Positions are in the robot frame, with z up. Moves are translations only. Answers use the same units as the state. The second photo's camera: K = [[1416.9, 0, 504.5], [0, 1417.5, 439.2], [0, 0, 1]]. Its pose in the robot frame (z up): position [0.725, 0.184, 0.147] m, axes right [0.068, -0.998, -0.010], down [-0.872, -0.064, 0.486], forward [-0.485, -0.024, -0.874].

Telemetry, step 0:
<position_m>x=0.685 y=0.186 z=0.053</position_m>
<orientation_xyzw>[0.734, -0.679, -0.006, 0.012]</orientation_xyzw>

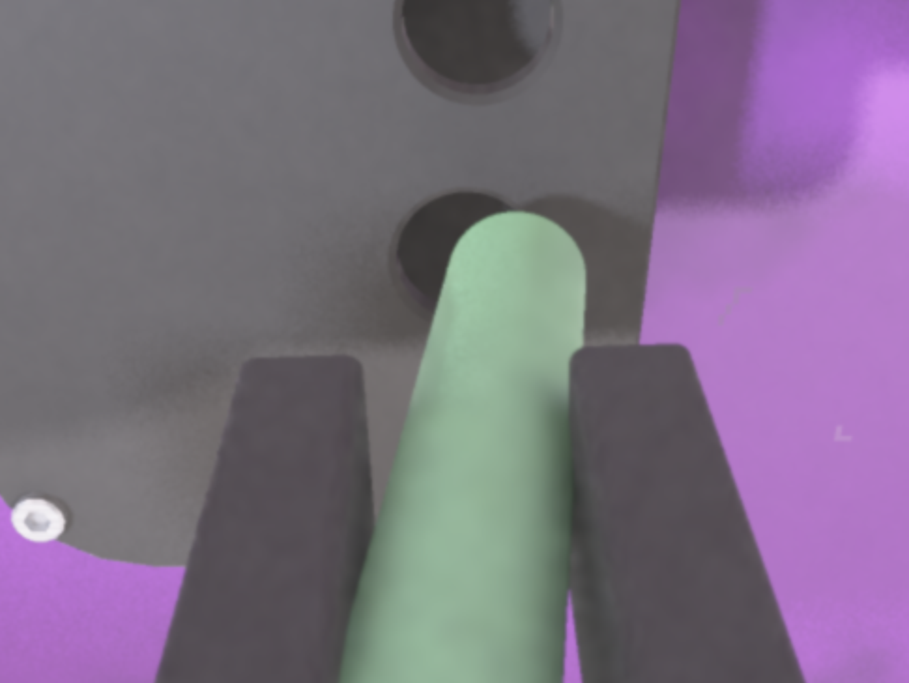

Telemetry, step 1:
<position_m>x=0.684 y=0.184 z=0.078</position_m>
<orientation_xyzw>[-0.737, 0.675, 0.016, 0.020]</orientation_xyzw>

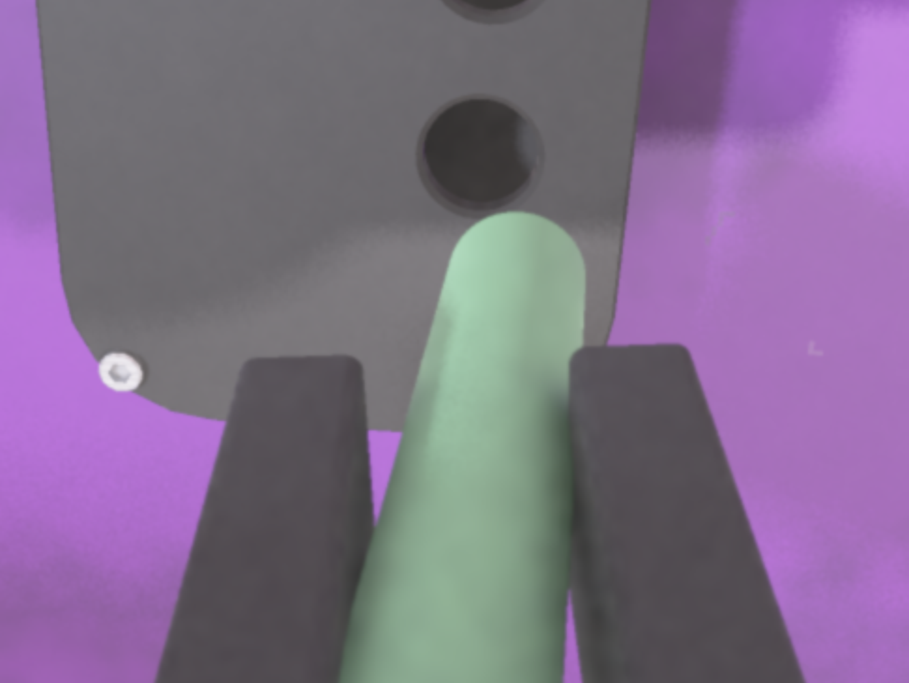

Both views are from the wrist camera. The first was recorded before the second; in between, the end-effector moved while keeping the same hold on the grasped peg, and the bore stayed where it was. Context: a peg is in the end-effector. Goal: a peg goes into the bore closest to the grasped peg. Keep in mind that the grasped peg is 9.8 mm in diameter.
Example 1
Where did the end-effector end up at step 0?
x=0.685 y=0.186 z=0.053
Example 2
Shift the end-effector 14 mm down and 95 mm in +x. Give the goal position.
x=0.779 y=0.184 z=0.064
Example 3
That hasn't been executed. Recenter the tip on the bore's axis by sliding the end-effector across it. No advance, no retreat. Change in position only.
x=-0.002 y=0.003 z=0.000
